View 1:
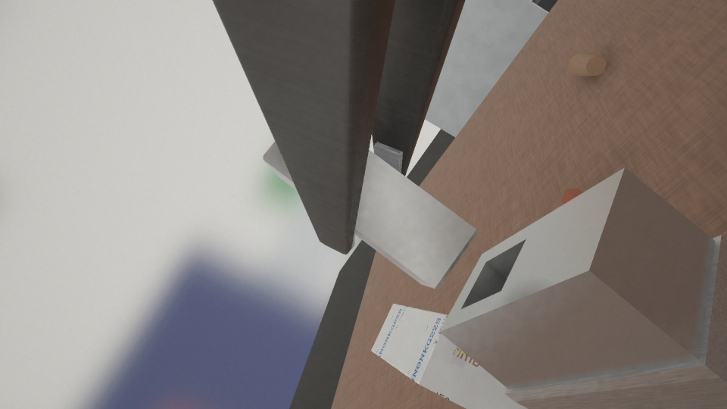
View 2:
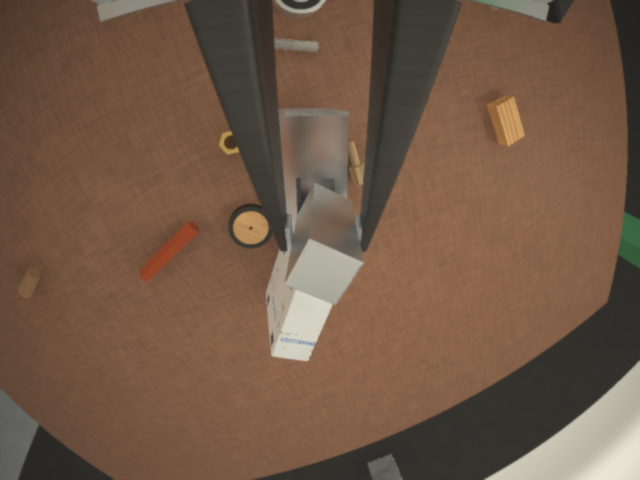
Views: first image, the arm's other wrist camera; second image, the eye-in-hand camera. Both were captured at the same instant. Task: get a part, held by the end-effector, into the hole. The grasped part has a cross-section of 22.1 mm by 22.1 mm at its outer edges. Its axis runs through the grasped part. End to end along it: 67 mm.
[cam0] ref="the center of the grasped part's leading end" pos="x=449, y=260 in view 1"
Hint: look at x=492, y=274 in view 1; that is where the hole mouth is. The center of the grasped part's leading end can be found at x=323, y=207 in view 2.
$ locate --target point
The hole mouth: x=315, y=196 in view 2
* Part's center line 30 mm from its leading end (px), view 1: x=376, y=205
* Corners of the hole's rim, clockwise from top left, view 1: x=486, y=262, x=526, y=239, x=501, y=290, x=460, y=309
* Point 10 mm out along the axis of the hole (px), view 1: x=469, y=255
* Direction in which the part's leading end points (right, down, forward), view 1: [0.80, 0.60, -0.04]
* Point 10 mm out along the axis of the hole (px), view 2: x=314, y=201
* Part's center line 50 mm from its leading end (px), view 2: x=323, y=253
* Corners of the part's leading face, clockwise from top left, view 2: x=315, y=184, x=348, y=200, x=331, y=229, x=299, y=215
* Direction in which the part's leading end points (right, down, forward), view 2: [0.01, -0.46, 0.89]
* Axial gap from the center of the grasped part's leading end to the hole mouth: 13.9 mm
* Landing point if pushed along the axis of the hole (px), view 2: x=324, y=199
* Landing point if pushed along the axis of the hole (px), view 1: x=483, y=288

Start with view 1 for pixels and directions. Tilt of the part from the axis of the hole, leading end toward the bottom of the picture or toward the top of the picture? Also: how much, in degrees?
Up, 3°

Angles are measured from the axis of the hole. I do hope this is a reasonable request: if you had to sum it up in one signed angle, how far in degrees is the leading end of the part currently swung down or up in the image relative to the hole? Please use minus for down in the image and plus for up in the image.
+3°

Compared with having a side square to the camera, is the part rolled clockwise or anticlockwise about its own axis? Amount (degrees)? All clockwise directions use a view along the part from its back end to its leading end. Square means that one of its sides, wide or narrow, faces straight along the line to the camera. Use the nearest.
Anticlockwise, 8°

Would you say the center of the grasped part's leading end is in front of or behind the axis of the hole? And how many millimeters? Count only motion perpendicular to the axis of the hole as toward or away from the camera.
In front, 1.4 mm

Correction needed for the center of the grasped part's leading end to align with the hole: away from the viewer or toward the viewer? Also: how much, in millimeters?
Away, 1.4 mm

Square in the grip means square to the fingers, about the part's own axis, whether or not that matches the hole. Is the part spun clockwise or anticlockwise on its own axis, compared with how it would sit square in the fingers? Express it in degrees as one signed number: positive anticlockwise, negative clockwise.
-27

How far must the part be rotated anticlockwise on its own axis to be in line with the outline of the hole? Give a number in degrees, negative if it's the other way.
+27

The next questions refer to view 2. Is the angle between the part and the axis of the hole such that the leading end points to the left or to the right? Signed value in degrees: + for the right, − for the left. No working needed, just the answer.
-2

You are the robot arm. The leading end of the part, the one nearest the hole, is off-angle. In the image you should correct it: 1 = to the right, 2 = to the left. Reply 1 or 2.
1

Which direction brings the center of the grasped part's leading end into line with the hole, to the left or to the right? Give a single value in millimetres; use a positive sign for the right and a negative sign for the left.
-5.3

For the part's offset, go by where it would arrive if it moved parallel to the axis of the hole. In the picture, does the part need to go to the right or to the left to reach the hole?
It needs to go to the left.
